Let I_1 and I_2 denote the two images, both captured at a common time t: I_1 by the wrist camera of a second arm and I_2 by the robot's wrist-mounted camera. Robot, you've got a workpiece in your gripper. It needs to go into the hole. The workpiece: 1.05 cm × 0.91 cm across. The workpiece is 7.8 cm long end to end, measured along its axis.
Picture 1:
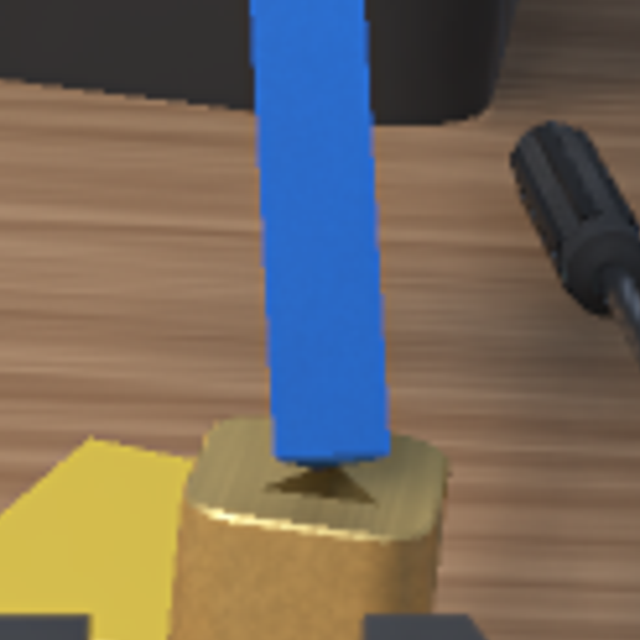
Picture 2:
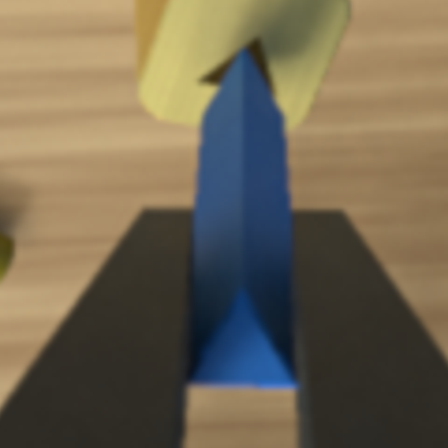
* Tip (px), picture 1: (326, 464)
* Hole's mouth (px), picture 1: (324, 485)
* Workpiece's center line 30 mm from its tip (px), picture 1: (308, 131)
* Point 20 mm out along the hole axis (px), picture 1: (347, 272)
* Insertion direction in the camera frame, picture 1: [-0.10, 0.96, 0.26]
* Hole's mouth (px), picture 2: (244, 71)
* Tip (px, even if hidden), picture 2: (243, 91)
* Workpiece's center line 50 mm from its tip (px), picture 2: (242, 236)
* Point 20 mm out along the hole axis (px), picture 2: (256, 187)
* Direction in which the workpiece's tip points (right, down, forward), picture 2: [-0.01, -0.22, 0.98]
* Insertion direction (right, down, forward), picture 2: [-0.08, -0.63, 0.77]
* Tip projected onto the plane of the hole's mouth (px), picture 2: (241, 78)
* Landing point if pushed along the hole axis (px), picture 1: (324, 489)
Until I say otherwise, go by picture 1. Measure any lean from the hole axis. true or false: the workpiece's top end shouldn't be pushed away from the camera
true
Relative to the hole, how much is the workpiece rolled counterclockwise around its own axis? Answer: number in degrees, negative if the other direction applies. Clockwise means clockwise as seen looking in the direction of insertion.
16
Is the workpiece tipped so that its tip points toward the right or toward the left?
Its tip points toward the right.
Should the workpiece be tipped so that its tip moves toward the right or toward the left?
Its tip should move toward the left.
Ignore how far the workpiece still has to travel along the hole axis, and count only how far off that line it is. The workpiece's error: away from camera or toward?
Toward the camera.
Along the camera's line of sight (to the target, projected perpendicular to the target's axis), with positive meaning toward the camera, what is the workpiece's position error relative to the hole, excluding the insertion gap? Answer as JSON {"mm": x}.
{"mm": 1.1}
